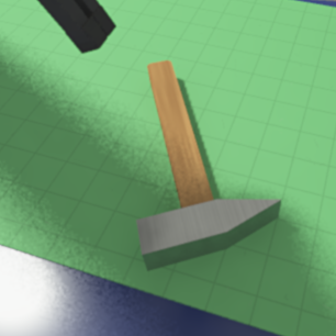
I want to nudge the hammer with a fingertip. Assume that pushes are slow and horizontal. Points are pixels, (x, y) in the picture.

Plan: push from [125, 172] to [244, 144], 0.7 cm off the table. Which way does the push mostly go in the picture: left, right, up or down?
right

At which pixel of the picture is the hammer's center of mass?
[196, 218]

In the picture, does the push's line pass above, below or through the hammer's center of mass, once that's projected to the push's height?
Above it

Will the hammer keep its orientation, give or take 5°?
No
